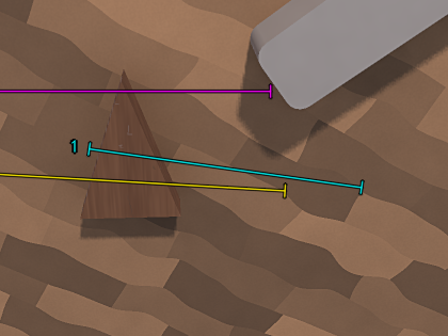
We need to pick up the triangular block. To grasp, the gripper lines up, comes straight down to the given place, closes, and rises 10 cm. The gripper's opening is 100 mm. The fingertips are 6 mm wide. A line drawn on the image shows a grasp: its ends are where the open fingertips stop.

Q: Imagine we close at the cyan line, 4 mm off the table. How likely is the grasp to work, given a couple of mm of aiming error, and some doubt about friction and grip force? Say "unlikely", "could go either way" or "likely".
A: likely
